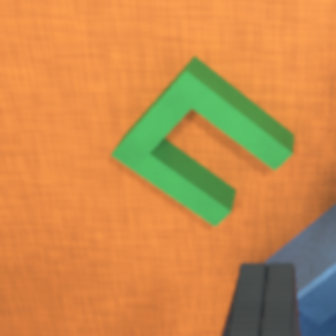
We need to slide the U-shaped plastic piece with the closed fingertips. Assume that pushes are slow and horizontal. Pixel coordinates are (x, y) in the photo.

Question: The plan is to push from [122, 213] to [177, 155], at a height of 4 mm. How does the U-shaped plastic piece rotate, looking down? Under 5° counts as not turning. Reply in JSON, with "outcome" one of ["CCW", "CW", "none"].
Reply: {"outcome": "none"}
